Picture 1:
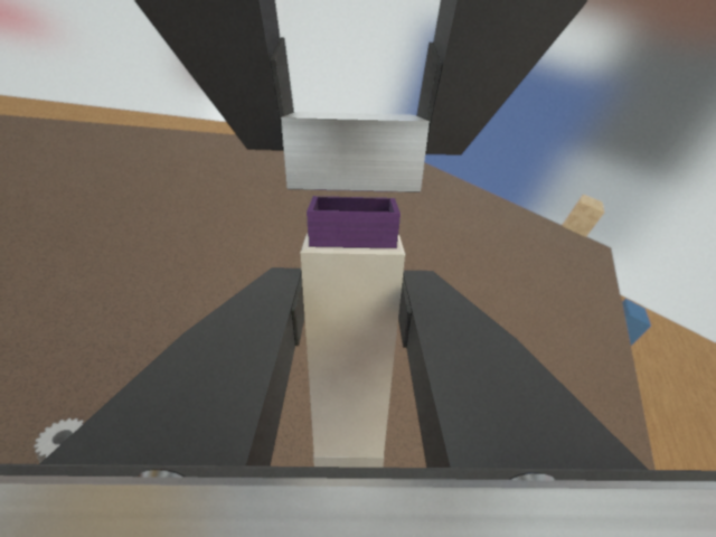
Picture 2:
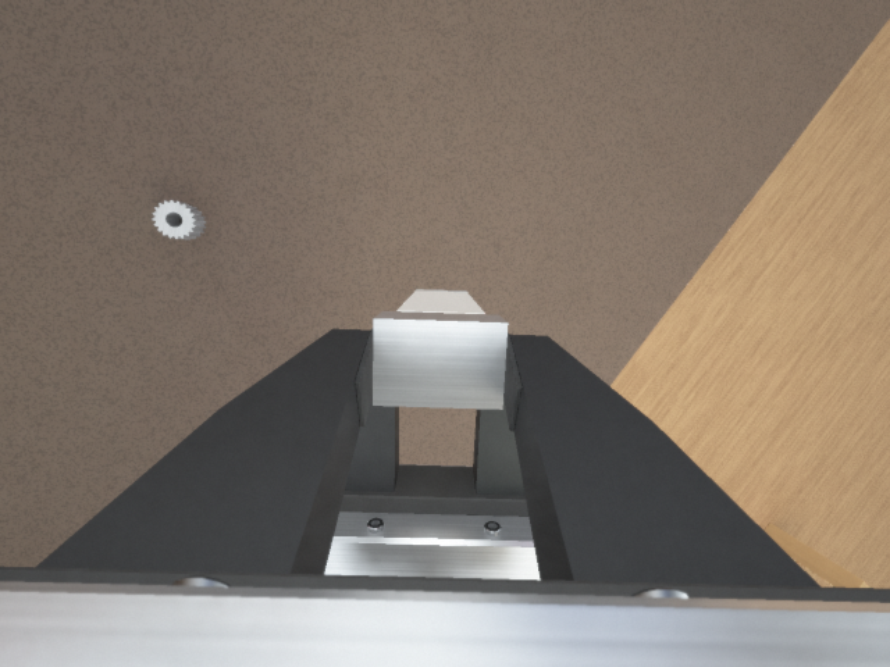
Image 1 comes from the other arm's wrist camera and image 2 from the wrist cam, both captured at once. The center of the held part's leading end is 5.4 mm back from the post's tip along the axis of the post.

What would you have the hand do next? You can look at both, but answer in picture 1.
It's lined up and straight, so guide it straight on.
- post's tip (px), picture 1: (353, 204)
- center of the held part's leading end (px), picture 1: (354, 180)
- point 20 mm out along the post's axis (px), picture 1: (355, 106)
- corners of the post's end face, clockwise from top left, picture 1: (312, 196), (394, 197), (400, 213), (306, 211)
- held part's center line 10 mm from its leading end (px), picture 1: (355, 131)
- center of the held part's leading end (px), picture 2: (439, 351)
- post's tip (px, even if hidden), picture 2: (439, 346)
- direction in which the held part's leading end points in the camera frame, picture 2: [-0.01, -0.17, 0.99]
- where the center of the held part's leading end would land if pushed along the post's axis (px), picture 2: (439, 346)
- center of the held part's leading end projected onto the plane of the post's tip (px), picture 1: (353, 204)
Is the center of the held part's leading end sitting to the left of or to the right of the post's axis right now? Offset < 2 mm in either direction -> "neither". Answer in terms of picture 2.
neither
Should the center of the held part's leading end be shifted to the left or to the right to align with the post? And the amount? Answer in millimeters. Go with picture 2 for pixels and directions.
0.0 mm
